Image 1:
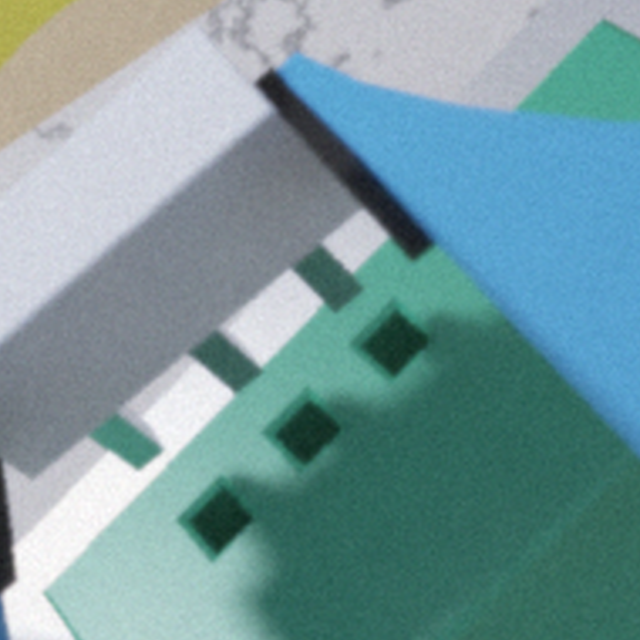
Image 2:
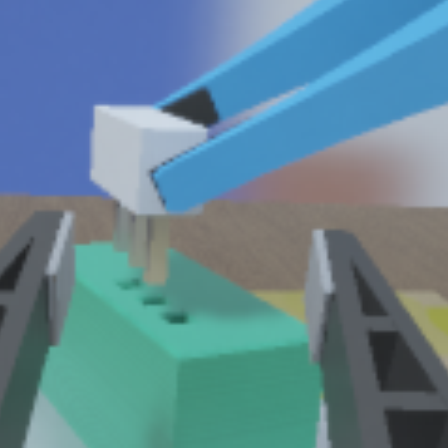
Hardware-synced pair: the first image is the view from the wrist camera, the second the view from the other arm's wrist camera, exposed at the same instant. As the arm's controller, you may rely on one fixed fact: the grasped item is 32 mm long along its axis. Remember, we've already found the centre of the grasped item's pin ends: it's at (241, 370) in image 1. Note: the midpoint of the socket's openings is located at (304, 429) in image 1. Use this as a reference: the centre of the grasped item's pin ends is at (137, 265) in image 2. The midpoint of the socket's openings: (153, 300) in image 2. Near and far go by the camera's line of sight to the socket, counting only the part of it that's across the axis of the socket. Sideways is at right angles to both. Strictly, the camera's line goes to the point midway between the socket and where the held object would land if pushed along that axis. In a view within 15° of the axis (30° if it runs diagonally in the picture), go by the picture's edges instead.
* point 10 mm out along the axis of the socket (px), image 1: (256, 387)
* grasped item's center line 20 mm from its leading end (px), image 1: (133, 276)
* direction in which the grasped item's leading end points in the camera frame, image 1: [0.60, 0.48, 0.64]
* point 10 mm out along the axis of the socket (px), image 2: (155, 255)
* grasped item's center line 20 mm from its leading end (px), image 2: (143, 172)
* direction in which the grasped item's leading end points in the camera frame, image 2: [-0.06, 0.97, 0.23]
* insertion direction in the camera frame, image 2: [-0.06, 0.97, 0.23]
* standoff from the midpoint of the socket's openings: 8.1 mm
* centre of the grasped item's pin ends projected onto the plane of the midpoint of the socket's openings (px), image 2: (135, 301)
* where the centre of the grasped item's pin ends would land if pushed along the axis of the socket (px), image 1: (279, 404)

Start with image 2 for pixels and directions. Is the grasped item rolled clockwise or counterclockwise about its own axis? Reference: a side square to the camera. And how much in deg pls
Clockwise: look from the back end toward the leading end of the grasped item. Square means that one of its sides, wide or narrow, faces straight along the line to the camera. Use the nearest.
17° counterclockwise

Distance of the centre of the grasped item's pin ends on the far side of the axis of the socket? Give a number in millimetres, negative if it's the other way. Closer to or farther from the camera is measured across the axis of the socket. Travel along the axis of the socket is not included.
-1.7

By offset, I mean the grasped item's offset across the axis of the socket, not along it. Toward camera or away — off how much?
1.7 mm toward the camera.

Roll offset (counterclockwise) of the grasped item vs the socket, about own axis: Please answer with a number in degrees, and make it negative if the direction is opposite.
-8
